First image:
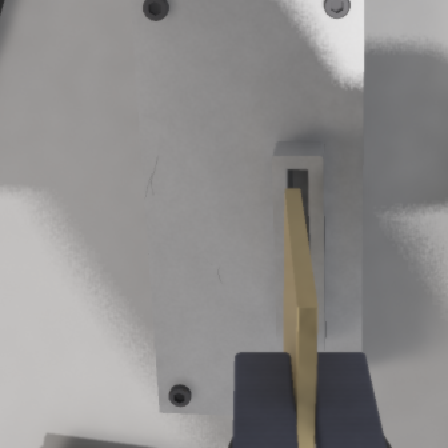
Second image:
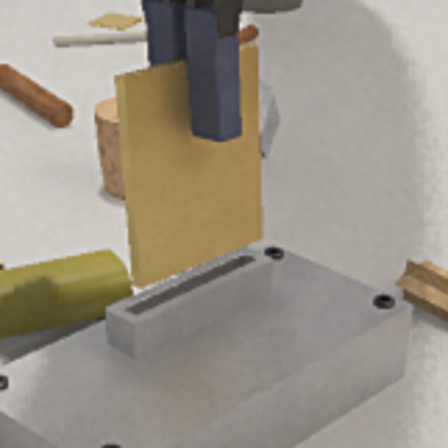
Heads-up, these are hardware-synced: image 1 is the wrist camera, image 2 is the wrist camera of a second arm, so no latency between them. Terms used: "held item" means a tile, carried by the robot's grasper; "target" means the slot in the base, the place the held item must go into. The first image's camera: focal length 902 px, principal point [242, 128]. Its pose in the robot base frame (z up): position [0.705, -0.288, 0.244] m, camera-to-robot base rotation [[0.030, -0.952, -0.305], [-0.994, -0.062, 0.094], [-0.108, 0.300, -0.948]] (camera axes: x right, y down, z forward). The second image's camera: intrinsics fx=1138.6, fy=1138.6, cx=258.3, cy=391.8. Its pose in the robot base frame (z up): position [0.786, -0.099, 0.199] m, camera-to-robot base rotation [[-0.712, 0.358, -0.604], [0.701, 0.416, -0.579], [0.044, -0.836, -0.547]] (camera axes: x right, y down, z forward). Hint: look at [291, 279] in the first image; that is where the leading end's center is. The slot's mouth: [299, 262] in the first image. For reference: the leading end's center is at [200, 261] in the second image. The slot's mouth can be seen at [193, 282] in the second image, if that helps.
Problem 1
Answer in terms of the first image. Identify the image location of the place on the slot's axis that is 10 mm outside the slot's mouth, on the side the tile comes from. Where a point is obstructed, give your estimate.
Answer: [296, 284]

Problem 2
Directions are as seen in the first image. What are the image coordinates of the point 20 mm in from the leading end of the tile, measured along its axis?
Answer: [296, 329]

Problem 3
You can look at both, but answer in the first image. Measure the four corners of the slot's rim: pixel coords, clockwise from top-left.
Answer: [287, 170], [308, 170], [310, 349], [290, 349]

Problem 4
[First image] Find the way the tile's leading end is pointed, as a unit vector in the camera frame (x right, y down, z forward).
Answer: [0.00, -0.31, 0.95]

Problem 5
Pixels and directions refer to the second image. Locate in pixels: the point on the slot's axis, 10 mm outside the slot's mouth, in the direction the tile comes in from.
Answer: [193, 245]

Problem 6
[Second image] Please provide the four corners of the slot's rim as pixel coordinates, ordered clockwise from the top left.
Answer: [123, 308], [244, 253], [257, 259], [135, 315]

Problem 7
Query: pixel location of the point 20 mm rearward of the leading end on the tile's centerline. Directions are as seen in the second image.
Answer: [196, 182]

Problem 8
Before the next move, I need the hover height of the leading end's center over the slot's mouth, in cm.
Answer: 0.6

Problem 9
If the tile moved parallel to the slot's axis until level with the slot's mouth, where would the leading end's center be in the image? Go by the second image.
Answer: [200, 283]

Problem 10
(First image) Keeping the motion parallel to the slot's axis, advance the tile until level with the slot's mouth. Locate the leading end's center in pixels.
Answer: [292, 267]

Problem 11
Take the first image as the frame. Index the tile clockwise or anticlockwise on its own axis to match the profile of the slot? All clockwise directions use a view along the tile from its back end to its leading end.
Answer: Anticlockwise

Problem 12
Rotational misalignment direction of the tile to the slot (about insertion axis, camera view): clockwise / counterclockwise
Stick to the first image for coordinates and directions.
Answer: clockwise

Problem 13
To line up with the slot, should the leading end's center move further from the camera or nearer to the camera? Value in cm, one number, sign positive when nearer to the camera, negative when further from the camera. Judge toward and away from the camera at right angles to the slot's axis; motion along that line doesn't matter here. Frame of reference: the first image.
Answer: 0.1

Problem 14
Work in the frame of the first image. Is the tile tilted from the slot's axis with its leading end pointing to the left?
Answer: Yes

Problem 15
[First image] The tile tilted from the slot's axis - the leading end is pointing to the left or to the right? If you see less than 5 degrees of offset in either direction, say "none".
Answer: Left
